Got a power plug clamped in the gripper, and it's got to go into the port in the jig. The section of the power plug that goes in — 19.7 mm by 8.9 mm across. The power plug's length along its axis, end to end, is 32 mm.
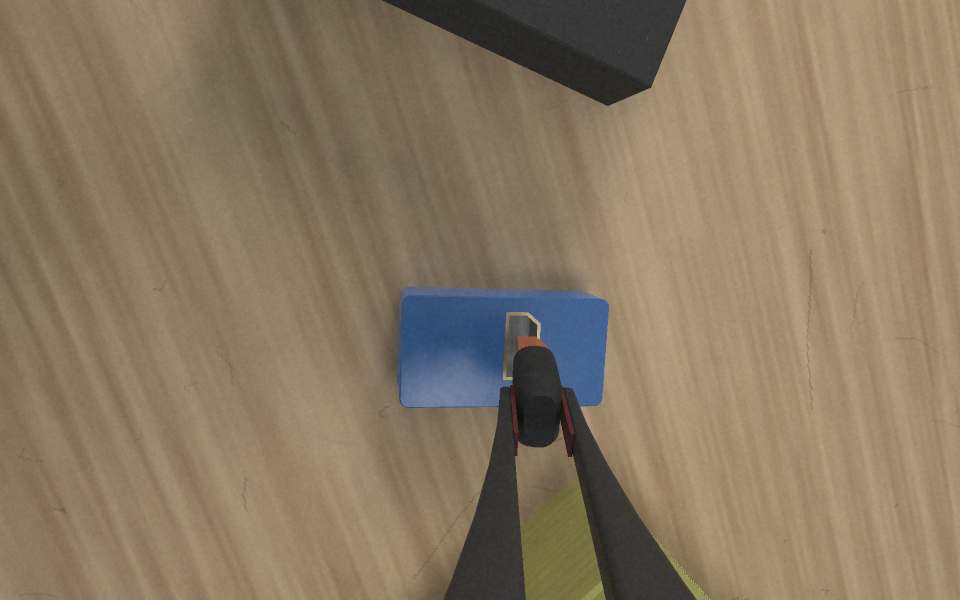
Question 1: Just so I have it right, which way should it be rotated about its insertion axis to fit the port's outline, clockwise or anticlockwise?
Clockwise

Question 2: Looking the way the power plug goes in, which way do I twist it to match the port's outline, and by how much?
Clockwise, 3°

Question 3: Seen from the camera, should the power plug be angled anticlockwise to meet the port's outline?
No

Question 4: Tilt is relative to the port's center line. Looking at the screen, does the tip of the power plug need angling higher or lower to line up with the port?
Lower

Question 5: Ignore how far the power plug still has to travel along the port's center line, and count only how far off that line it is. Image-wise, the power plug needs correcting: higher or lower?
Higher

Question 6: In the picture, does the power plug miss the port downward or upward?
It misses downward in the picture.

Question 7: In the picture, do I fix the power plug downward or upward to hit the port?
Fix it upward in the picture.

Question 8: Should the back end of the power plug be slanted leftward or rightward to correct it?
It should be slanted rightward.

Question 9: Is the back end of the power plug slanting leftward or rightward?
It slants leftward.
